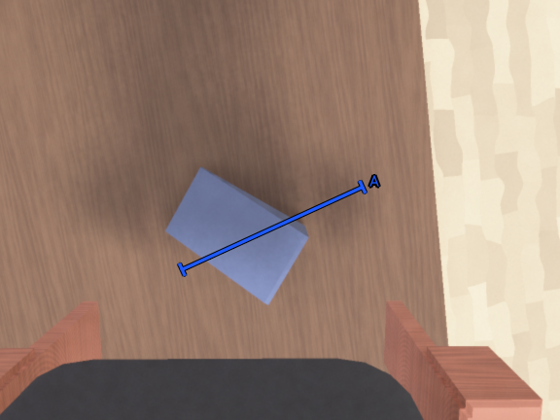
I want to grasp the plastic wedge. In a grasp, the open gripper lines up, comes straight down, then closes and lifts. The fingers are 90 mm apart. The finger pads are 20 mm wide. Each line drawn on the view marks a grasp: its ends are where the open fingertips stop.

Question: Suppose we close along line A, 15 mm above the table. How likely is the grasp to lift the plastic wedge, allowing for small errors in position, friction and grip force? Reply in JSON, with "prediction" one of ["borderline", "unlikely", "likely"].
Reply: {"prediction": "unlikely"}
